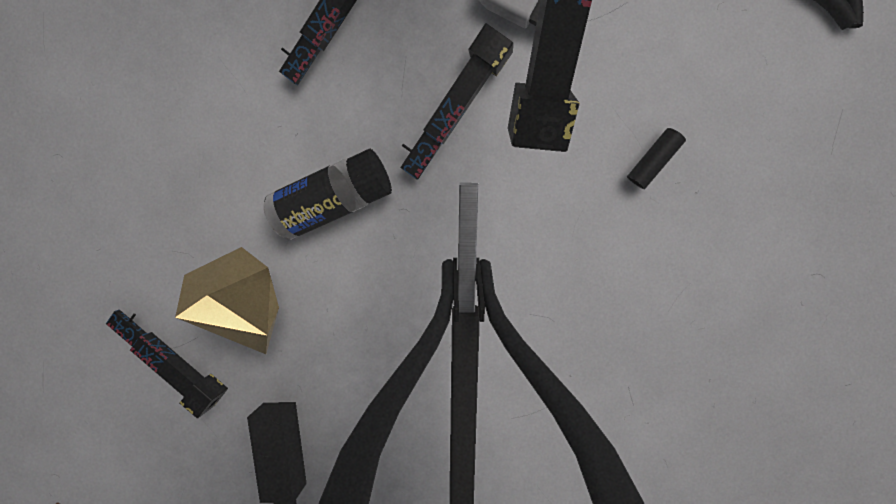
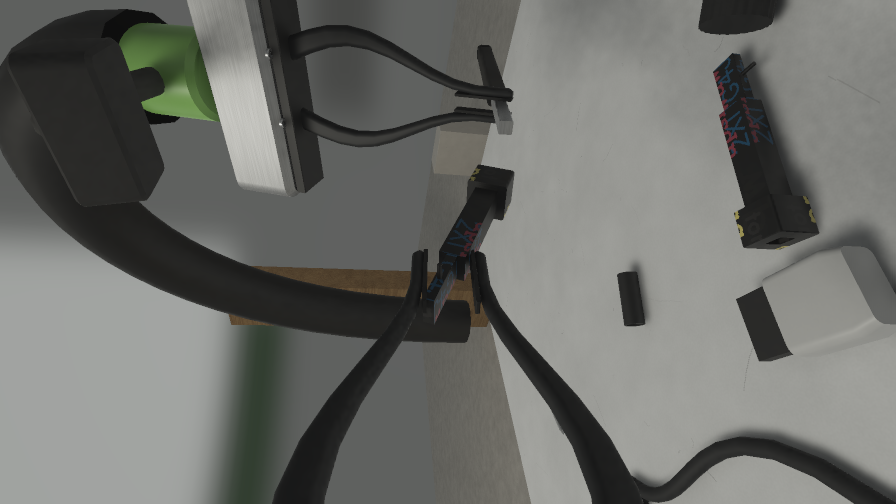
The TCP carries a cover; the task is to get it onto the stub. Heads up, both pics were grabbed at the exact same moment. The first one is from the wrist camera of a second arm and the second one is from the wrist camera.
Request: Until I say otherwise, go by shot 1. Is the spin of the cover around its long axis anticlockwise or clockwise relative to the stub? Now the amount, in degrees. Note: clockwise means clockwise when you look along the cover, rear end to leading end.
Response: 1° anticlockwise
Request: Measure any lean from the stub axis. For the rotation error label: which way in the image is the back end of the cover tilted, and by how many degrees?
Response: Right, 7°
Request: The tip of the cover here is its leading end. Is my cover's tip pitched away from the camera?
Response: Yes.
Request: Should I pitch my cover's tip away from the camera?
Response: No.
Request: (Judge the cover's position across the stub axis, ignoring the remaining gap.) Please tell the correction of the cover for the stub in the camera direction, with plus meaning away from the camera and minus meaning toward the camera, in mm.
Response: +2.1 mm
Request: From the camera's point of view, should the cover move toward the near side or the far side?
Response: Toward the far side.
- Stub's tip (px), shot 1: (468, 183)
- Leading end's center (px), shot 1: (536, 139)
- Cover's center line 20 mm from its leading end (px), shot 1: (551, 67)
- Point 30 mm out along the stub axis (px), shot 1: (471, 80)
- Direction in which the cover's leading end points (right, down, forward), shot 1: [-0.09, 0.81, 0.57]
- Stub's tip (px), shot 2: (505, 127)
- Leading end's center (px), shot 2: (494, 183)
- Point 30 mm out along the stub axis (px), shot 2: (514, 157)
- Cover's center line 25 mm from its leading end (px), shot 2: (477, 216)
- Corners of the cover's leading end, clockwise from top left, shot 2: (477, 163), (515, 170), (510, 203), (475, 196)
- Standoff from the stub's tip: 13.7 mm
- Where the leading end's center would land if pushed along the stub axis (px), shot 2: (491, 169)
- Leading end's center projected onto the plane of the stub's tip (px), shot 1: (533, 186)
